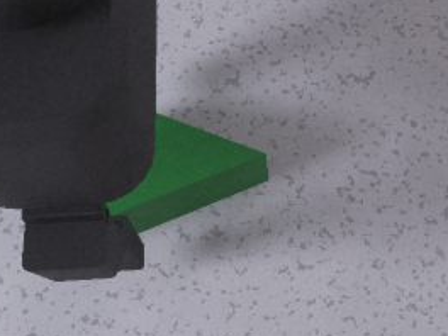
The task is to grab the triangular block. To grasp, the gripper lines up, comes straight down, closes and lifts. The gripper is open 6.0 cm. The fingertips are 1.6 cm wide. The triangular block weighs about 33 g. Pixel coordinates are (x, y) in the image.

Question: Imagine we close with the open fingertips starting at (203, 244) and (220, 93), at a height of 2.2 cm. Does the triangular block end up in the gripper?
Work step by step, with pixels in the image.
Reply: Way in: clear.
The fingers overlap it by 0.5 cm from their tips.
Width at the pads: 2.2 cm
Once gripped, the pads press on it about 25° from head-on.
Weight: about 33 g
Center of mass: (165, 169), 1.8 cm horizontally from the middle of where it's gripped
The pads can hold that.
Answer: Yes
